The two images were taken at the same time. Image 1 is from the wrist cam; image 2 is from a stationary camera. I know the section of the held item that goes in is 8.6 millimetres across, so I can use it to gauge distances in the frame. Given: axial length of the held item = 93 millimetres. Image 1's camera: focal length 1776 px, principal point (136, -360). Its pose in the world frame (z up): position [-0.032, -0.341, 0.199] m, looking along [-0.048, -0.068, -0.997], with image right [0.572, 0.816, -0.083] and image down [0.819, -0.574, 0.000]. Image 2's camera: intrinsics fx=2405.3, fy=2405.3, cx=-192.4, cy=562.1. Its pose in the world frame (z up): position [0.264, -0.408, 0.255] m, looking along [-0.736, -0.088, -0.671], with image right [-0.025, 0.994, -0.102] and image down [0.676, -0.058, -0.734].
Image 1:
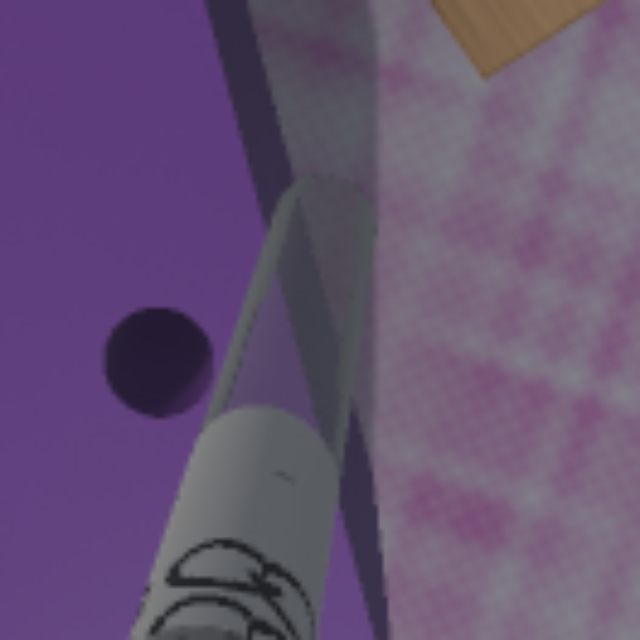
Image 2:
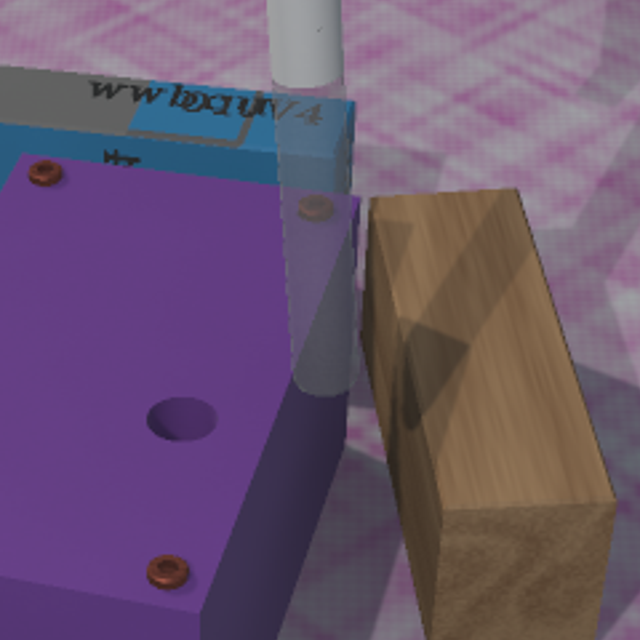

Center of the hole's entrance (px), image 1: (158, 362)
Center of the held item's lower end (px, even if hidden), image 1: (325, 222)
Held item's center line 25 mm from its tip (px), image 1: (297, 338)
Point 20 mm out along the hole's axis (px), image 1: (139, 471)
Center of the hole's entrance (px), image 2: (182, 419)
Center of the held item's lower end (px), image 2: (326, 379)
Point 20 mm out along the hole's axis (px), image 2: (182, 298)
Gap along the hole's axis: 3.0 mm
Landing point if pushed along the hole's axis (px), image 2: (325, 396)
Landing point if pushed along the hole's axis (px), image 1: (325, 211)
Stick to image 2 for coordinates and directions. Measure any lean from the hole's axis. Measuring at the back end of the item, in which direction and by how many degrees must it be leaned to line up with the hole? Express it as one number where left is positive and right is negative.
-5°
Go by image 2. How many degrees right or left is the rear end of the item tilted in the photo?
5° left.
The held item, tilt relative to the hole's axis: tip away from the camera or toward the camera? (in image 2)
Toward
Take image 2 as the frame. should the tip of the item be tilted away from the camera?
yes
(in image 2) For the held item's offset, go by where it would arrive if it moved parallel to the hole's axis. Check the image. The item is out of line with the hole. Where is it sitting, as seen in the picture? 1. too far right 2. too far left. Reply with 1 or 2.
1
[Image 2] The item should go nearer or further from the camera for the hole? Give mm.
Nearer, 5.3 mm.
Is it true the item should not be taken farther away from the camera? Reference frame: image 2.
Yes
